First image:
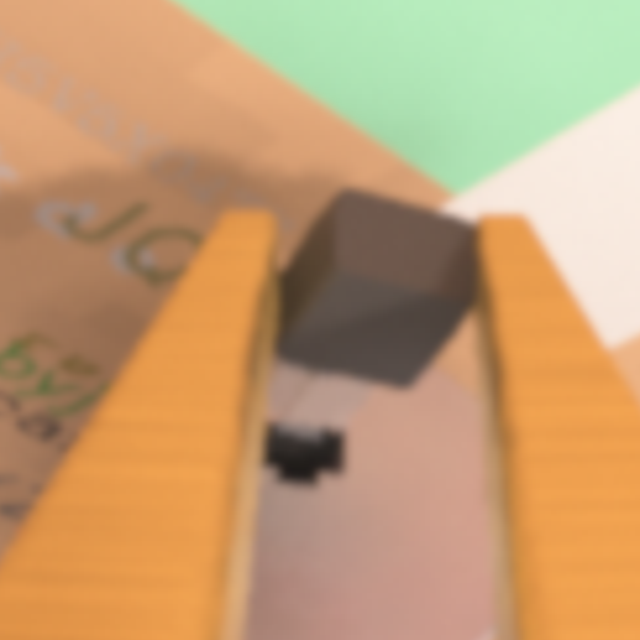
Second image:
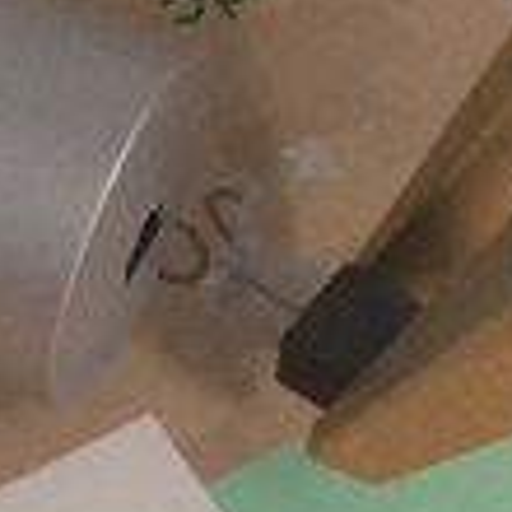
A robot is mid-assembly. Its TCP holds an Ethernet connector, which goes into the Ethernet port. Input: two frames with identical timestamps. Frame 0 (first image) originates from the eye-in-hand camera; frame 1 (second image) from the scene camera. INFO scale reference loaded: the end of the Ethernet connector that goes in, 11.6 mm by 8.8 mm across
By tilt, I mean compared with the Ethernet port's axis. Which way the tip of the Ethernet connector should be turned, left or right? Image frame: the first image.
It should be turned to the right.

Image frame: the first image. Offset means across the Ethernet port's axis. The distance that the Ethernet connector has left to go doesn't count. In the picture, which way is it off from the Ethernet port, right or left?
left
